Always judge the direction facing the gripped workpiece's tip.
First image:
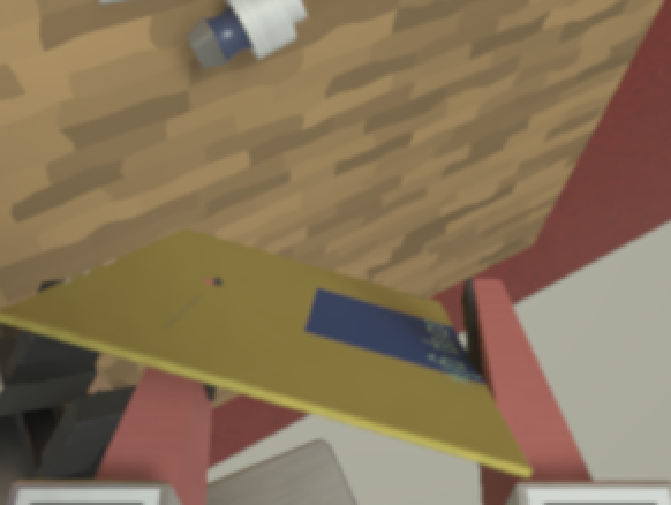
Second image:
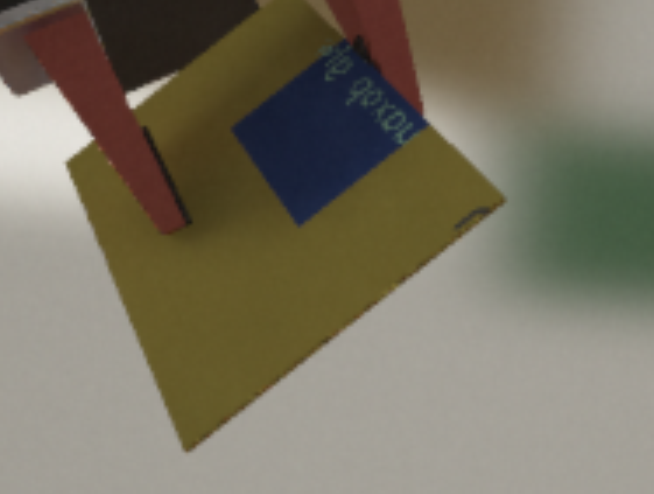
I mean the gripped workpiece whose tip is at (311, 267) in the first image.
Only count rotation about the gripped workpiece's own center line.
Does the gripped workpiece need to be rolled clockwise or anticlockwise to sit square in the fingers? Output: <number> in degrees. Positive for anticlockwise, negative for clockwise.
-16
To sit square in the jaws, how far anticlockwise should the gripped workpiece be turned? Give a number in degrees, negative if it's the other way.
-16
